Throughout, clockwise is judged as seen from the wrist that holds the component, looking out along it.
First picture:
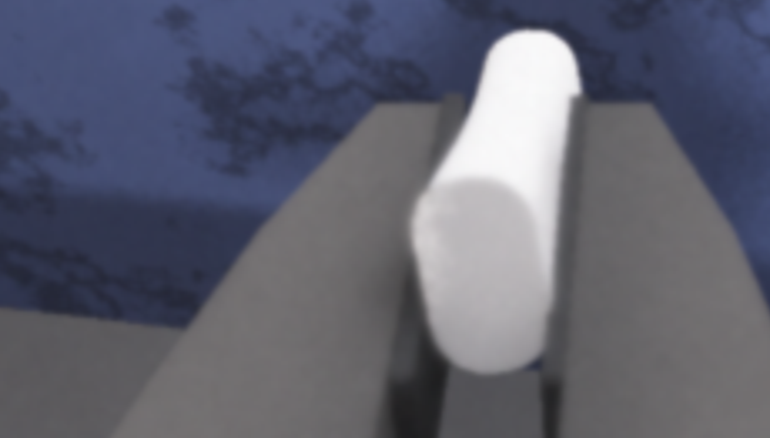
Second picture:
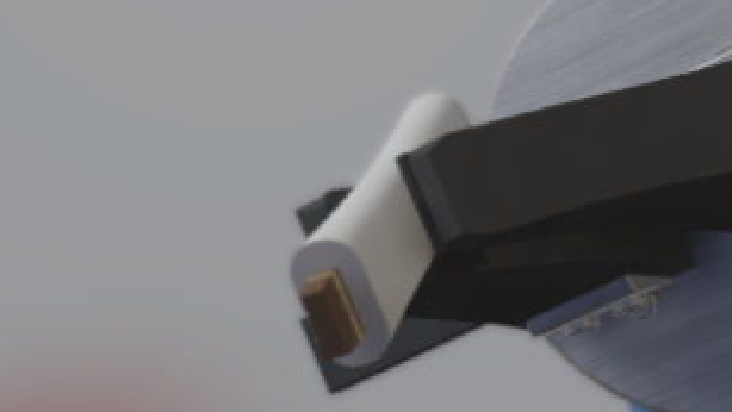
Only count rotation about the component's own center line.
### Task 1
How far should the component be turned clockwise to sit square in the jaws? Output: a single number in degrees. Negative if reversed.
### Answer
8

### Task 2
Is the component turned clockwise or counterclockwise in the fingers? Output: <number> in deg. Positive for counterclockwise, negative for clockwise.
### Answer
8
